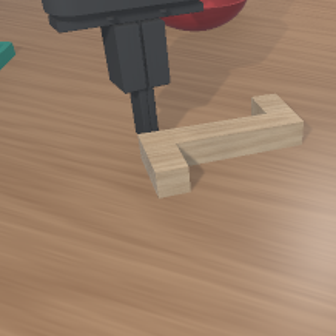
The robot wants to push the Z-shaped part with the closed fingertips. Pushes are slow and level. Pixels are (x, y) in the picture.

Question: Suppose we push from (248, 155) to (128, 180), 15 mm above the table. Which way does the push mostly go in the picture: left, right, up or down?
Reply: left

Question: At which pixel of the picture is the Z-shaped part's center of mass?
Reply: (224, 139)

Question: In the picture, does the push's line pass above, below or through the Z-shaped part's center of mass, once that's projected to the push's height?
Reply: Below it

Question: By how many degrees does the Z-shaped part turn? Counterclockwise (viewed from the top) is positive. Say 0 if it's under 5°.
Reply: -14
